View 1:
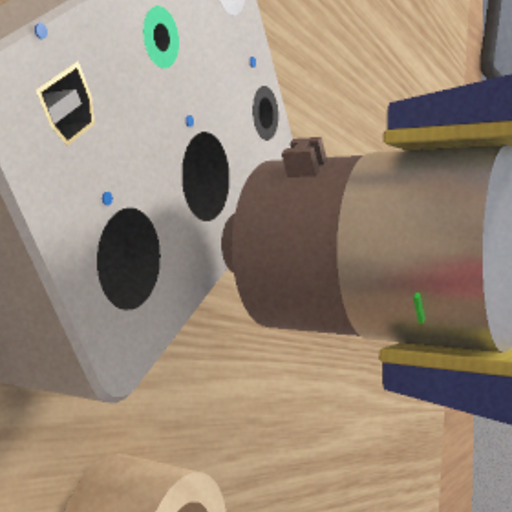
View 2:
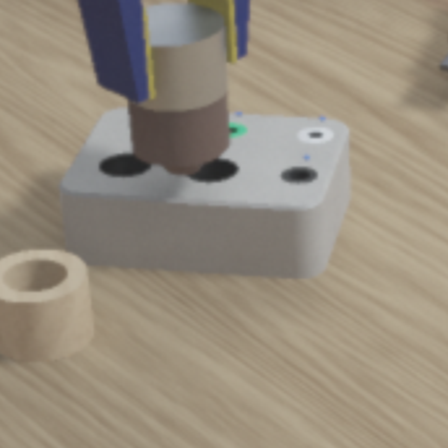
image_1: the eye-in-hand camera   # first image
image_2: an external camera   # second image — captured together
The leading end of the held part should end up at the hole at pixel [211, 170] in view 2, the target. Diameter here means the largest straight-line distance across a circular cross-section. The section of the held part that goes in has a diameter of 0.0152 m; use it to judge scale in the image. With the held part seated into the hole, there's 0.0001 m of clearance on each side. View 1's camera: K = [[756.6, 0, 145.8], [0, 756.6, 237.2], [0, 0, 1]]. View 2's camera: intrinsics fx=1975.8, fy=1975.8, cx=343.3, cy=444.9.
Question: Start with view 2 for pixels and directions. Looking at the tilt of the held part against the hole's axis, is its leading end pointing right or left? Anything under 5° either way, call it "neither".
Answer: neither
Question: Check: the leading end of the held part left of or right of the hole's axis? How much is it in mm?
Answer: 8.0 mm left
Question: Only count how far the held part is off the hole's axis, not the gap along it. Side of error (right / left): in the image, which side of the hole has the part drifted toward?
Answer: Left
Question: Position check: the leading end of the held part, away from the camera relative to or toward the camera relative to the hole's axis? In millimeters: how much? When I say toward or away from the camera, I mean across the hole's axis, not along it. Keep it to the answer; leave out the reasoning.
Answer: 8.1 mm toward
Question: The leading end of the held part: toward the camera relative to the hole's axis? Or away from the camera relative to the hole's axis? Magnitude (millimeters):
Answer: 8.1 mm toward
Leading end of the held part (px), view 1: [236, 243]
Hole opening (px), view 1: [206, 176]
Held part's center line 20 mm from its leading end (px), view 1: [351, 245]
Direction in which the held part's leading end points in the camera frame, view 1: [-0.80, -0.01, 0.60]
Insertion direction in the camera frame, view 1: [-0.80, -0.01, 0.60]
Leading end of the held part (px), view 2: [182, 167]
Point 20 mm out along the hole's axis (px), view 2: [207, 105]
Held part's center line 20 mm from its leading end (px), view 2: [177, 100]
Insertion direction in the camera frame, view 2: [0.02, 0.82, 0.58]
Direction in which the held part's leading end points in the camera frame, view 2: [0.02, 0.82, 0.58]
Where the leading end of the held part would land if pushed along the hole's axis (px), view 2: [184, 185]
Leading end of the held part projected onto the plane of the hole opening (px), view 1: [208, 242]
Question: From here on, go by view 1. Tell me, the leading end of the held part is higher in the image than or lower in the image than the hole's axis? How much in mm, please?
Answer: 11.3 mm lower
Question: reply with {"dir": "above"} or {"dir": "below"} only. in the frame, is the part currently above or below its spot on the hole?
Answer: {"dir": "below"}
